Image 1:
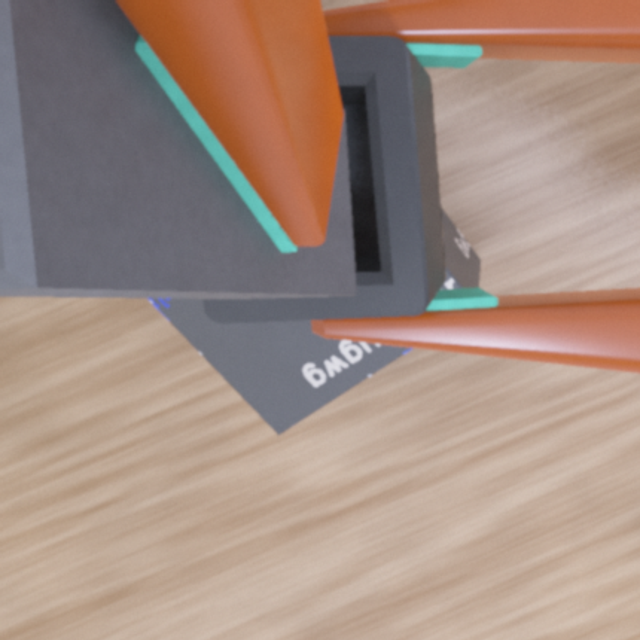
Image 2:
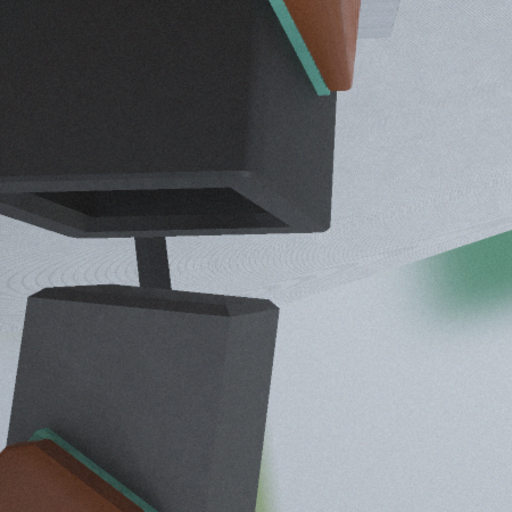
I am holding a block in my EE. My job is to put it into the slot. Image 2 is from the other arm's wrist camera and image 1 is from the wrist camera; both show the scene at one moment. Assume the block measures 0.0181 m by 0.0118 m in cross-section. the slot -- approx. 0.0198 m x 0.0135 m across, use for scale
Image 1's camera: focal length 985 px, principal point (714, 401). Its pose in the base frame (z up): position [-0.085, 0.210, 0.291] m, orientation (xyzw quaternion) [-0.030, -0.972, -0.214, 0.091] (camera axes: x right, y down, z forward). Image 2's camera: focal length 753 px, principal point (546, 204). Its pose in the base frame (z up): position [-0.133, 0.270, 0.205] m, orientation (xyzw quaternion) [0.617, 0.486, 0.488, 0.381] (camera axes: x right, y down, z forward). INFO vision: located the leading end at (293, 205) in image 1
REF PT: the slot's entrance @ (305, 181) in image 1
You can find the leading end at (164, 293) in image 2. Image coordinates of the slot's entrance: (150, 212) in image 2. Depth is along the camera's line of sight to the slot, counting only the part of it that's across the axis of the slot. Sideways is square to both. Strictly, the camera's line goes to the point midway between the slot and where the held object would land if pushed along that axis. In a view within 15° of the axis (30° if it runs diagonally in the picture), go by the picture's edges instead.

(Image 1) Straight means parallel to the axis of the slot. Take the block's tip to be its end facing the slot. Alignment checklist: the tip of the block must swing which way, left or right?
left

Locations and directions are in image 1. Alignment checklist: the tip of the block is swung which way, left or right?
right

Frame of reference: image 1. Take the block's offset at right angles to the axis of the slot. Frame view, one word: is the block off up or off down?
down

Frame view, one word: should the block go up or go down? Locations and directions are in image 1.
up

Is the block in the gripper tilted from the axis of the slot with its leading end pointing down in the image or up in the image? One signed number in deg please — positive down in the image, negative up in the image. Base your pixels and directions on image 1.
+7

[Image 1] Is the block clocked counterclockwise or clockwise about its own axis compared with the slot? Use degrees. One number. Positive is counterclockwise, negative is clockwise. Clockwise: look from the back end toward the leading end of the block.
0

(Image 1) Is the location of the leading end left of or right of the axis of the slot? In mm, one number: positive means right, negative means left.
0
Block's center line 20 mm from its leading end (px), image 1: (192, 180)
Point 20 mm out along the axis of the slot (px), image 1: (259, 181)
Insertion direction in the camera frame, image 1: [-0.20, -0.21, 0.96]
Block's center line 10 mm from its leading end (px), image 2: (150, 399)
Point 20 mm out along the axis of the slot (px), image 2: (127, 422)
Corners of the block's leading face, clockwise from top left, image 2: (45, 287), (112, 283), (268, 299), (225, 305)
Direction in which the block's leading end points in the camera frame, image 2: [0.10, -0.99, 0.07]
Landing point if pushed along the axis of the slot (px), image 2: (173, 211)
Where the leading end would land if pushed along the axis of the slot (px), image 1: (309, 204)
